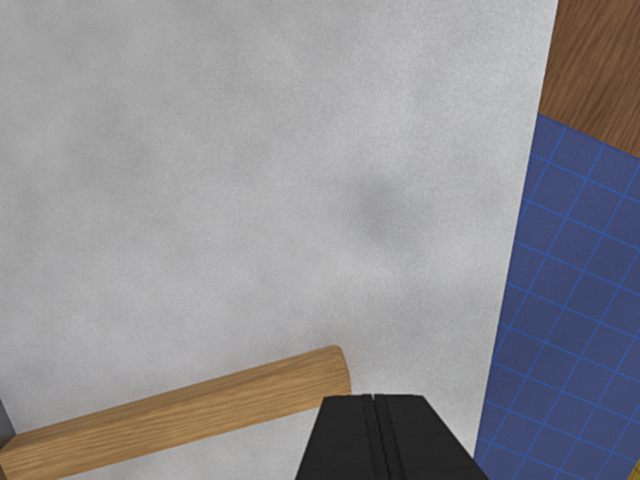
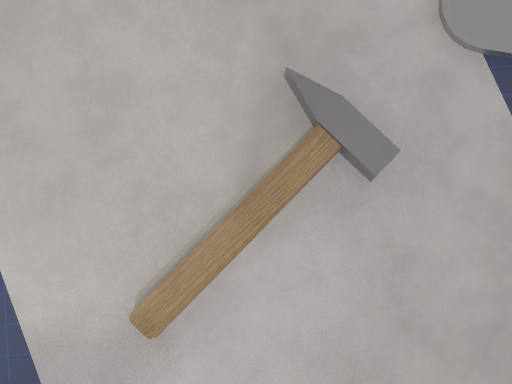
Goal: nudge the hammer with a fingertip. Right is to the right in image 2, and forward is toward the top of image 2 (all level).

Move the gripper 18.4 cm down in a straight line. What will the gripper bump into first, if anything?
Nothing
